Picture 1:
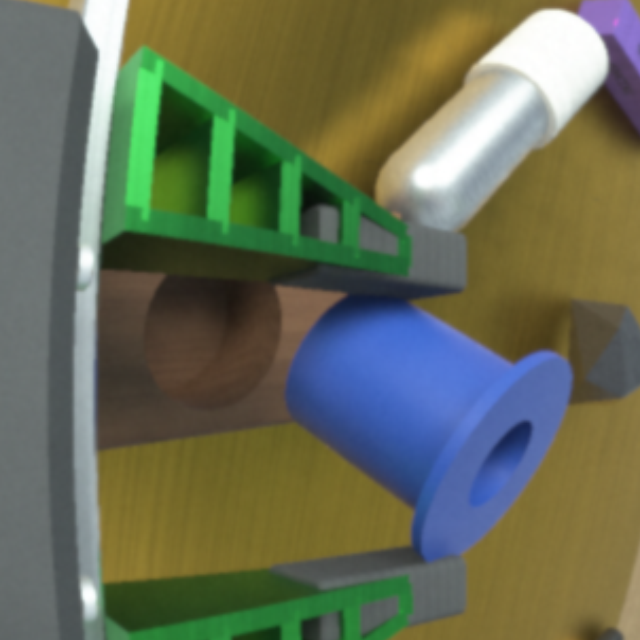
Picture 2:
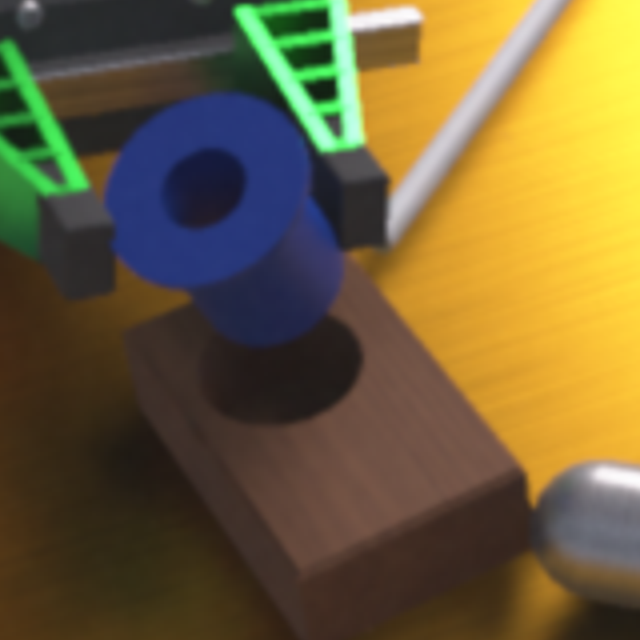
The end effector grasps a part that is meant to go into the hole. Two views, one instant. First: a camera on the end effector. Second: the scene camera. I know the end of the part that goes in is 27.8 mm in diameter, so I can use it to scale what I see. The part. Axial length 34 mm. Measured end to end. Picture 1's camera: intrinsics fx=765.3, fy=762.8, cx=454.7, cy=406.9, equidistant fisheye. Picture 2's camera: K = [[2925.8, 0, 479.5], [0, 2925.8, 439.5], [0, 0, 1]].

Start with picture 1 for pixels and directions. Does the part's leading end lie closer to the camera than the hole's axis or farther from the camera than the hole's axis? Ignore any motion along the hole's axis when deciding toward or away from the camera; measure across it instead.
farther
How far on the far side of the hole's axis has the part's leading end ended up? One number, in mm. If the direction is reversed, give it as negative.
7
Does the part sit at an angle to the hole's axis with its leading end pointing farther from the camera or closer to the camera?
closer
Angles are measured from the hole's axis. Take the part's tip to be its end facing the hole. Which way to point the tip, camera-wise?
Away from the camera.
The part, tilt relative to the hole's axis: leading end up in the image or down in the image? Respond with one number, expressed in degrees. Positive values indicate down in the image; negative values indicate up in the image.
-17
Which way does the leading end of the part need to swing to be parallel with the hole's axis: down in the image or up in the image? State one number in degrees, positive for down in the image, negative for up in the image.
17
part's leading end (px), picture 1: [345, 358]
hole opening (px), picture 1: [216, 330]
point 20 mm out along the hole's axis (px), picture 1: [277, 346]
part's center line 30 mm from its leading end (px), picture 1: [482, 451]
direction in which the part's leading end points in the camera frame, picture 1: [-0.77, -0.51, 0.39]
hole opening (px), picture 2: [280, 365]
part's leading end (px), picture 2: [272, 276]
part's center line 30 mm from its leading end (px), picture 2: [211, 198]
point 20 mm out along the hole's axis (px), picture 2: [265, 290]
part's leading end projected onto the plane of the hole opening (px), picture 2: [293, 390]
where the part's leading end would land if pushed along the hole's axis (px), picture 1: [247, 333]
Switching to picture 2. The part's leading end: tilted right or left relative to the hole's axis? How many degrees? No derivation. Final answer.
right, 15°
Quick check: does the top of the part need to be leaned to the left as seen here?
No.
